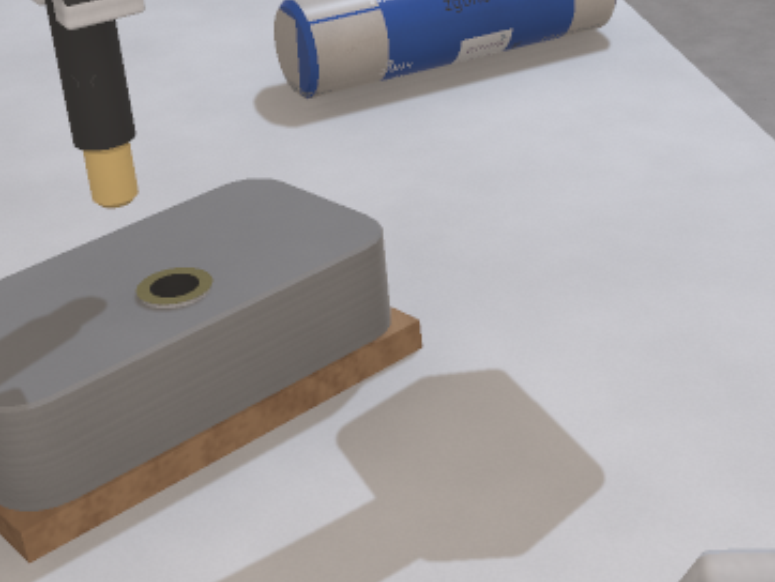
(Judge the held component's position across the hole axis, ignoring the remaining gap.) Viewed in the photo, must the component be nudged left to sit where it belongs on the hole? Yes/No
No
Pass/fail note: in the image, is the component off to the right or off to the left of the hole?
Off to the left
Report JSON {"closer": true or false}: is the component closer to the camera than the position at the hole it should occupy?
{"closer": false}
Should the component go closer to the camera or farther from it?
Closer
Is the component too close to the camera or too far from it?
Too far
